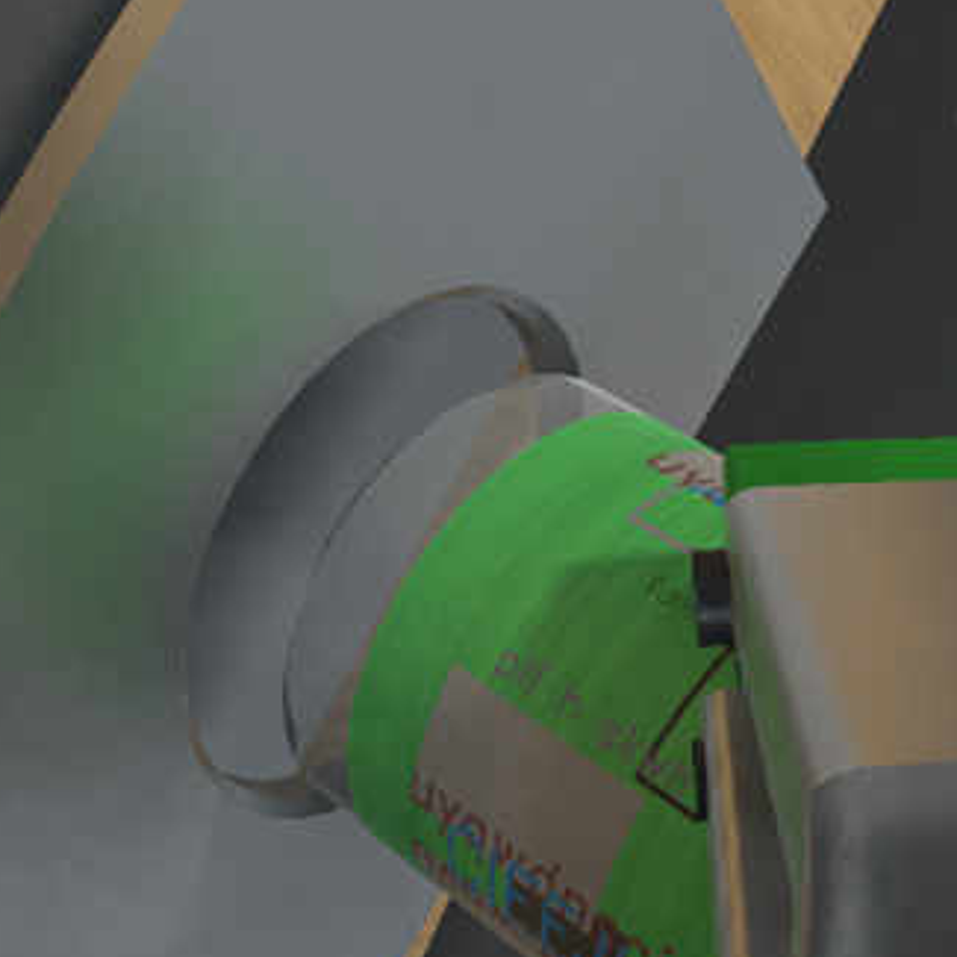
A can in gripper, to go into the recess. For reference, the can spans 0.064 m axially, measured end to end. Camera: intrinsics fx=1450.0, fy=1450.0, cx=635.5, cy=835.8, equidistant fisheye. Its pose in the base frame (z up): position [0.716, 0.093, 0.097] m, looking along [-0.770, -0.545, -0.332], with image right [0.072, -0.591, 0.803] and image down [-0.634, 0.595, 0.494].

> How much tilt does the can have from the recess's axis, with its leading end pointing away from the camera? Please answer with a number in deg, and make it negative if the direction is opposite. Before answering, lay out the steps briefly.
If it were straight, the can would be seen about 60° from end-on
It's seen about 57° from end-on
Its rear end leans 60 - 57 = 3° toward the camera, so its leading end points away from the camera
Final answer: 3
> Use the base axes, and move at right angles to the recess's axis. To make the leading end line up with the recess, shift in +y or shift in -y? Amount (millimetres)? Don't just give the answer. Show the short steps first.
Move down in the image ≈ 0.3 mm, along [-0.65, 0.76, 0.00]
Move away from the camera ≈ -2.9 mm, along [-0.76, -0.65, 0.00]
y: 0.3 × 0.76 + -2.9 × -0.65 = 2.1 mm
Final answer: +y, 2.1 mm
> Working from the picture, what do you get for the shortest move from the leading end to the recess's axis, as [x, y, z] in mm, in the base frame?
[2.0, 2.2, 0.0]
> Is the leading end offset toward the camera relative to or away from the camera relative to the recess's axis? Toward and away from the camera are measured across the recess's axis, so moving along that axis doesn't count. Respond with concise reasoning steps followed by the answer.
Leading end at (455, 587), recess at (405, 564)
Gap along the axis ≈ 3.9 mm
Pushed straight in, it lands at (422, 569)
Its miss has a component of 17.9 px away from the camera
Scale that way ≈ 6.13 px/mm
Offset = 17.9 / 6.13 = 2.9 mm
Final answer: away
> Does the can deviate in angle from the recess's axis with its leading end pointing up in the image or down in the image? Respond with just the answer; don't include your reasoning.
up
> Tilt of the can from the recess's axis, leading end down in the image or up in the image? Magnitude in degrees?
up, 4 deg
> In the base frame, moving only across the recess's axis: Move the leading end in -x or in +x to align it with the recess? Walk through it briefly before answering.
Move down in the image ≈ 0.3 mm, along [-0.65, 0.76, 0.00]
Move away from the camera ≈ -2.9 mm, along [-0.76, -0.65, 0.00]
x: 0.3 × -0.65 + -2.9 × -0.76 = 2.0 mm
Final answer: +x
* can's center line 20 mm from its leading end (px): (630, 705)
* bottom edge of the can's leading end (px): (341, 770)
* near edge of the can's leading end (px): (338, 521)
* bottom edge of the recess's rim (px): (275, 802)
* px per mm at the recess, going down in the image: 11.7
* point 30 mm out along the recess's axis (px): (692, 726)
